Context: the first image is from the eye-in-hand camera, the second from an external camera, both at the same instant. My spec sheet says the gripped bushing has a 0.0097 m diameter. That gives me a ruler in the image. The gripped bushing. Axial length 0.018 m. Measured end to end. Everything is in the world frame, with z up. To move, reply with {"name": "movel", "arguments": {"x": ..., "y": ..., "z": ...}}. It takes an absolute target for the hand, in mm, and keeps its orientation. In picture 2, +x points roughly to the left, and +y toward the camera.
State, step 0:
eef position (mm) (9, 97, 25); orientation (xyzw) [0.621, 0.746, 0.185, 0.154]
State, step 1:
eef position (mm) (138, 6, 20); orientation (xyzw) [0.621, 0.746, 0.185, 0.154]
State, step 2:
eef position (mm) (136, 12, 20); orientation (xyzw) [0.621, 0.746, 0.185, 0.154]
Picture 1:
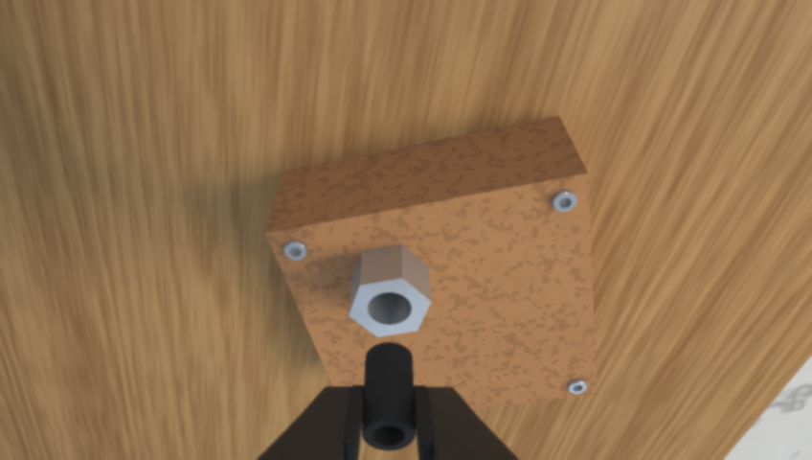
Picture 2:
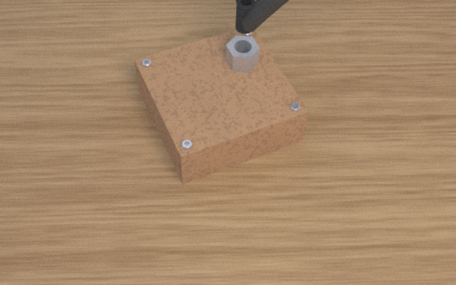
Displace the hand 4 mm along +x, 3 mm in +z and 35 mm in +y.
{"name": "movel", "arguments": {"x": 140, "y": 47, "z": 23}}
